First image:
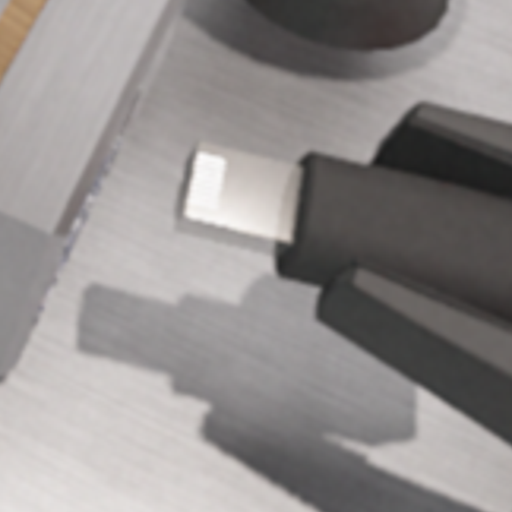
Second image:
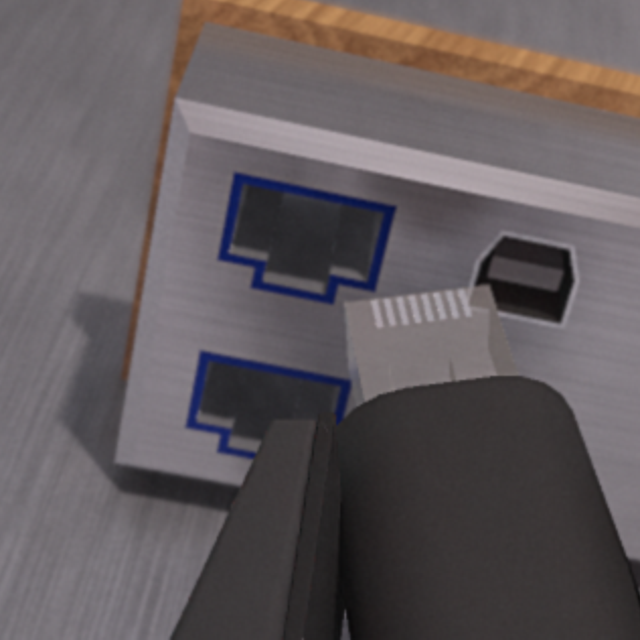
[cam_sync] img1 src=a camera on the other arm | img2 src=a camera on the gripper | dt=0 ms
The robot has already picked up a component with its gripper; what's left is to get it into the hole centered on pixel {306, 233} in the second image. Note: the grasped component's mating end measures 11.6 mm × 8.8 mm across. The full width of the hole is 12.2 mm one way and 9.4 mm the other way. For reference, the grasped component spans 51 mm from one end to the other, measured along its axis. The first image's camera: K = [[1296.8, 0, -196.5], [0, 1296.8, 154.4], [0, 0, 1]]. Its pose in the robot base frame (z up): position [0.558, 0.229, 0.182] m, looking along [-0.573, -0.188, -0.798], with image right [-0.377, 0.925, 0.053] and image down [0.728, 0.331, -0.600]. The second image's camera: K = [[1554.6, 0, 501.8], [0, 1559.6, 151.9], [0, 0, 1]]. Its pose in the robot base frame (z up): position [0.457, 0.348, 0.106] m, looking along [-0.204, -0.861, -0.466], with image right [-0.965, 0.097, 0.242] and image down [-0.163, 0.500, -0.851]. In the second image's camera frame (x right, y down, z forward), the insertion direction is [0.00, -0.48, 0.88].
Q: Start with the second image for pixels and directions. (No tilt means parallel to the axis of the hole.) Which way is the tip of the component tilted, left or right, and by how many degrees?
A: Left, 12 degrees
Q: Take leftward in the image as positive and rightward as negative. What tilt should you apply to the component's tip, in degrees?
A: -12°
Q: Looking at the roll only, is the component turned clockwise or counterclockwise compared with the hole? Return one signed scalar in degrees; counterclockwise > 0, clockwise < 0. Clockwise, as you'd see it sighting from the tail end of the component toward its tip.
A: 14
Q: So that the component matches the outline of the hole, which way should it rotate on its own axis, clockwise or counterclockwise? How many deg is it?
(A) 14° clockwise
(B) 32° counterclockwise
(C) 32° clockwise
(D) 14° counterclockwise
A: A
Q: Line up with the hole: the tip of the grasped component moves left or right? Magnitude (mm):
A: left, 10.2 mm
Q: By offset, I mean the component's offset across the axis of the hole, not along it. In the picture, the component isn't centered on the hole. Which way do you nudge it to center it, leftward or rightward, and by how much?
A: Leftward, 10.2 mm
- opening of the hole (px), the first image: [84, 208]
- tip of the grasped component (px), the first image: [185, 186]
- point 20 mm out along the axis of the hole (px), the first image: [220, 268]
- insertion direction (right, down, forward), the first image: [-0.88, -0.40, 0.24]
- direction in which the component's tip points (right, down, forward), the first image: [-0.96, -0.25, 0.12]
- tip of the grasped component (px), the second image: [417, 324]
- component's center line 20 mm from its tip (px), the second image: [463, 498]
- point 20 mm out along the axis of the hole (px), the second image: [278, 373]
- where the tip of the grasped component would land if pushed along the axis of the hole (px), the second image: [423, 248]
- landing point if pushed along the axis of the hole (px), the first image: [109, 154]
